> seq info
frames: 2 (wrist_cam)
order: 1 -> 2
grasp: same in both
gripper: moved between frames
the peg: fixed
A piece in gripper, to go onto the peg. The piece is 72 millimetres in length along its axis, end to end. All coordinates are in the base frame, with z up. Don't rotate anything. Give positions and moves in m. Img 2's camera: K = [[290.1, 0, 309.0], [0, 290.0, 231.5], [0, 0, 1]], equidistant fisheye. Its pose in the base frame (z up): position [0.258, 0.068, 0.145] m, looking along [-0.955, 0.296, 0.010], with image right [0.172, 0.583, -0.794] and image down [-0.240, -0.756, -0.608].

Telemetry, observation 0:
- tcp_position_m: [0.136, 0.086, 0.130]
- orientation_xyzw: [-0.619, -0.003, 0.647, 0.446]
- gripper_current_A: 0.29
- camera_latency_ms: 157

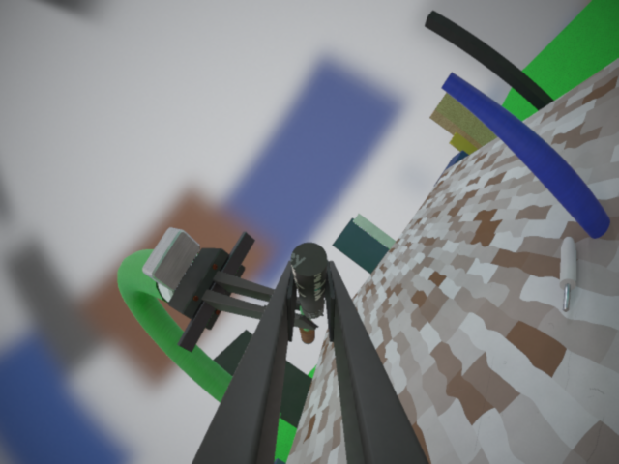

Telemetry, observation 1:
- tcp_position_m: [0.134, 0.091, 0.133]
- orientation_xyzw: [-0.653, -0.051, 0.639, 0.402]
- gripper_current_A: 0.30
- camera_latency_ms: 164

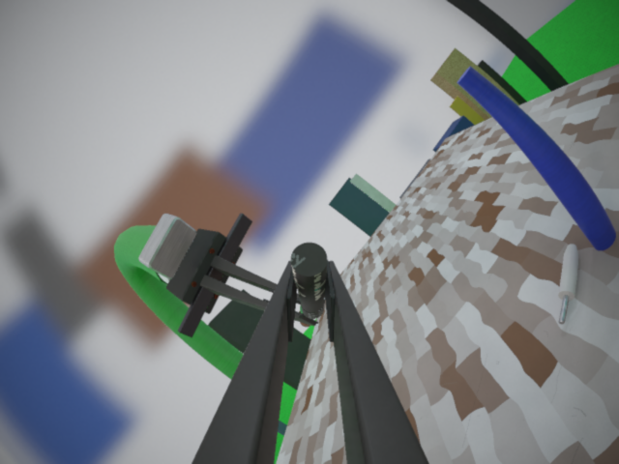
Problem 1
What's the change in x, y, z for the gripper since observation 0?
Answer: [-0.002, 0.005, 0.003]

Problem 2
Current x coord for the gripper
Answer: 0.134

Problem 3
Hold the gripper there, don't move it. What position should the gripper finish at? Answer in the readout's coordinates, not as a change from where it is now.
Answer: [0.134, 0.091, 0.133]

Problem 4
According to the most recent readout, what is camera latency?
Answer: 164 ms
